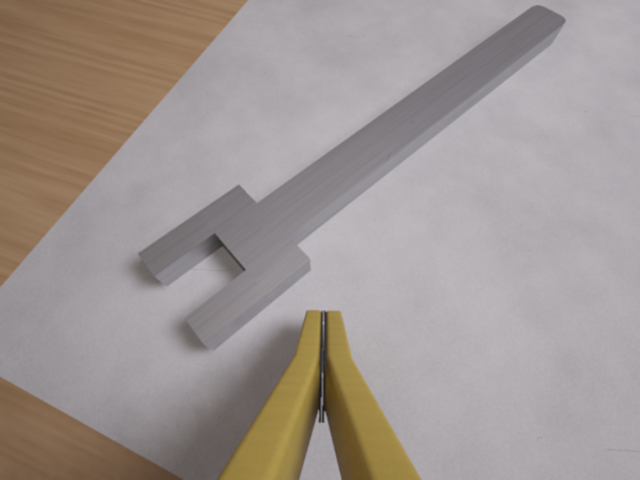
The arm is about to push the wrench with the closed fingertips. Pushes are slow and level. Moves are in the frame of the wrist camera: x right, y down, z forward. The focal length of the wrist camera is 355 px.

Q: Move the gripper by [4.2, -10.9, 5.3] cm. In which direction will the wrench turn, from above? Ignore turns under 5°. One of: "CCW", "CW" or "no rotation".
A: no rotation

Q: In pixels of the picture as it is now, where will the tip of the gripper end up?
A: [404, 94]

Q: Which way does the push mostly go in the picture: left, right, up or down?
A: up
